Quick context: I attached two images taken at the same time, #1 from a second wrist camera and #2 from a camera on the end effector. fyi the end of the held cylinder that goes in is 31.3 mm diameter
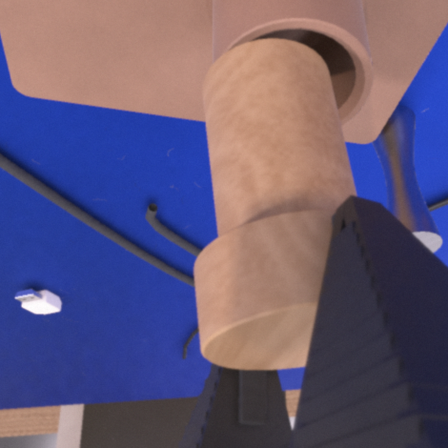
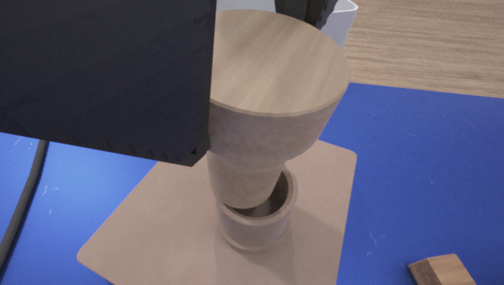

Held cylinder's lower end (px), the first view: [266, 90]
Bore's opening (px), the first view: [293, 88]
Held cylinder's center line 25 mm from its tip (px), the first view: [281, 175]
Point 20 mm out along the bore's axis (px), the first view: [299, 153]
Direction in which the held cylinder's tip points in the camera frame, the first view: [-0.15, -0.92, 0.37]
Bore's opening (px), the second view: [255, 183]
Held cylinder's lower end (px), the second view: [242, 176]
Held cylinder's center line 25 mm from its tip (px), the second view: [247, 145]
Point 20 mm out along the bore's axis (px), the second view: [258, 158]
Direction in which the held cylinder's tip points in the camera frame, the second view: [-0.11, 0.59, 0.80]
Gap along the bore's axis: 1.7 mm
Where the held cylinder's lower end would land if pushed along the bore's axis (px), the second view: [242, 177]
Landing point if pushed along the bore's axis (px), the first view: [266, 85]
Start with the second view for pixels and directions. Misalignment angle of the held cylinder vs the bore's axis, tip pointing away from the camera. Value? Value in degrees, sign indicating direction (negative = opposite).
3
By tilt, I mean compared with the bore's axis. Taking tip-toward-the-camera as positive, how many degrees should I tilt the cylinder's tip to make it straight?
3 degrees
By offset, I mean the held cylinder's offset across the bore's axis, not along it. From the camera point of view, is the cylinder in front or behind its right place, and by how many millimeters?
Behind, 2.4 mm
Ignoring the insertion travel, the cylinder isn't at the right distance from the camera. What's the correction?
Bring it closer to the camera.
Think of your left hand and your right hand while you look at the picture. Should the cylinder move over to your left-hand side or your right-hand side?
It should move over to the right-hand side.
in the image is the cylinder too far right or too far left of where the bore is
too far left
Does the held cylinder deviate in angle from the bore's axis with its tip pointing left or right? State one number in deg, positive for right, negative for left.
-5
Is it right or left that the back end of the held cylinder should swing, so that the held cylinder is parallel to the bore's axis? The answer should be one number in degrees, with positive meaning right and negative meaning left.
-5
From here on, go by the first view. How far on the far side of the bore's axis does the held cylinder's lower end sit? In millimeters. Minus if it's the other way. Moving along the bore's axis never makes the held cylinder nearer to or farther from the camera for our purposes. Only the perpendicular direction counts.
-1.9
